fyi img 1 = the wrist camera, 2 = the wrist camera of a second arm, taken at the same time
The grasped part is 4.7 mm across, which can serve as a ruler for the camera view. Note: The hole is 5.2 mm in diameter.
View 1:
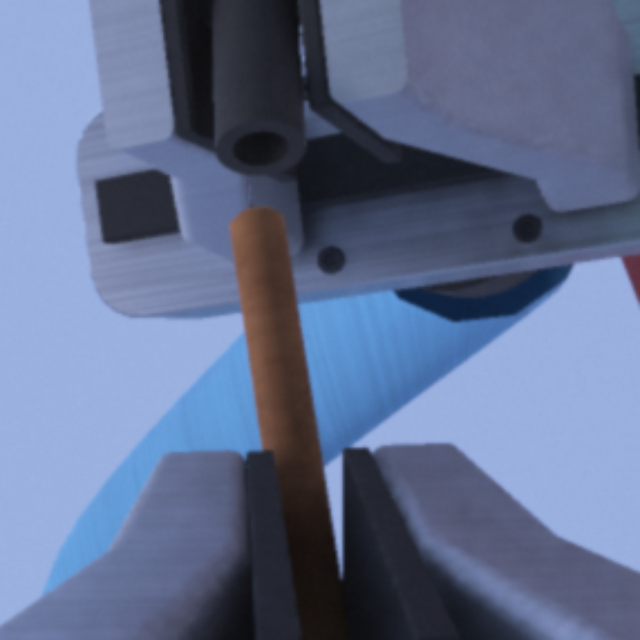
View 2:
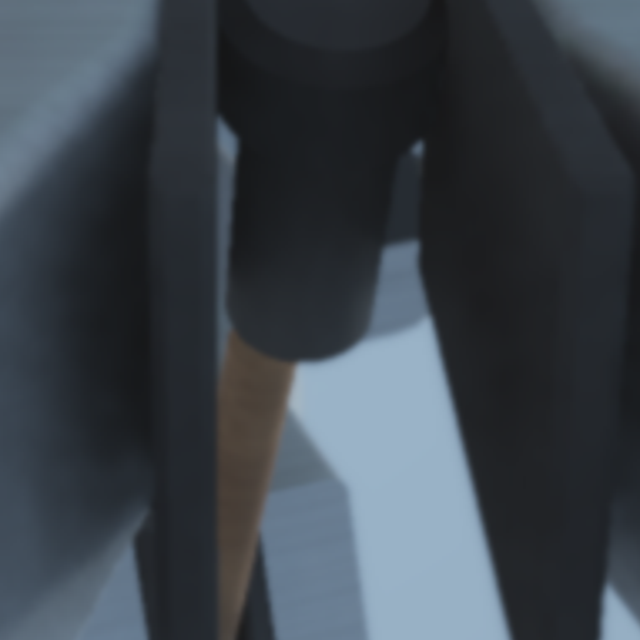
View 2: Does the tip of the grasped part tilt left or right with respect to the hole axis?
right
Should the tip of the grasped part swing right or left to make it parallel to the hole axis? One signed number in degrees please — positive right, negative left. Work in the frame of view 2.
-4
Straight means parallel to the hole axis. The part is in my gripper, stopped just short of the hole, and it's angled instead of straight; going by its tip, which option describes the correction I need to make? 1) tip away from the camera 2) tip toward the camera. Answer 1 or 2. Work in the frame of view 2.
2
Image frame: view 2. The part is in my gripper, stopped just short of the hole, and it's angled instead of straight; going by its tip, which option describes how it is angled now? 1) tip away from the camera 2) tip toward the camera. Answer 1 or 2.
1
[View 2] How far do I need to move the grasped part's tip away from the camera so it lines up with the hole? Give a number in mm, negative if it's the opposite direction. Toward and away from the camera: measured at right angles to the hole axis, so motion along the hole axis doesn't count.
-6.0
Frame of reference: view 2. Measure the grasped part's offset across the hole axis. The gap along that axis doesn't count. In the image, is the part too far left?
Yes
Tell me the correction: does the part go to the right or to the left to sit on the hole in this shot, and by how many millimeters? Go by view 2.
To the right, 1.7 millimeters
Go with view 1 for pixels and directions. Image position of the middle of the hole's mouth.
[260, 149]
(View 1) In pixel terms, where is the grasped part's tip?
[255, 217]
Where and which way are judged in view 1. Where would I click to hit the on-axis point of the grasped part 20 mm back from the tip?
[289, 438]
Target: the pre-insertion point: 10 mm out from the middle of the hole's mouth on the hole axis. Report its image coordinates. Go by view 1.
[264, 243]
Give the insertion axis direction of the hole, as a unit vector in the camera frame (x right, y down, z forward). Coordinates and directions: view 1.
[-0.01, -0.95, 0.32]
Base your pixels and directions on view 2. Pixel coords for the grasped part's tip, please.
[265, 338]
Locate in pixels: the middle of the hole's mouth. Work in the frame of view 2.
[298, 304]
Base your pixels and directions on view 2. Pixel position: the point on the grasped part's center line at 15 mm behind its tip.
[234, 486]
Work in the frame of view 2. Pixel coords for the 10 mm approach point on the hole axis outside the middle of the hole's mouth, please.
[286, 408]
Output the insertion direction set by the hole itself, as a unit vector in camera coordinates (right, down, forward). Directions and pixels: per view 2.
[0.01, -0.70, -0.71]
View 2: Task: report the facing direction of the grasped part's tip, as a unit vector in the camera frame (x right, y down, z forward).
[0.09, -0.76, -0.65]
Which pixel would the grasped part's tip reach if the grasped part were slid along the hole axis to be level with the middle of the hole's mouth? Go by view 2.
[277, 220]
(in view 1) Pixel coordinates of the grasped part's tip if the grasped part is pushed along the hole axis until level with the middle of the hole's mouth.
[251, 106]
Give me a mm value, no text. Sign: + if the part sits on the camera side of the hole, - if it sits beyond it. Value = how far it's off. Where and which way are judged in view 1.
6.2
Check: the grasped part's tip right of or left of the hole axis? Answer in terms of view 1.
left
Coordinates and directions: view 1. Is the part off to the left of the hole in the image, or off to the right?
It's off to the left.
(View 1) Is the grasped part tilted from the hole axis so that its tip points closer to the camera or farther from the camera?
closer
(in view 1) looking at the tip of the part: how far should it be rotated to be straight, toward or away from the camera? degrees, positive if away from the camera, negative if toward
+3°
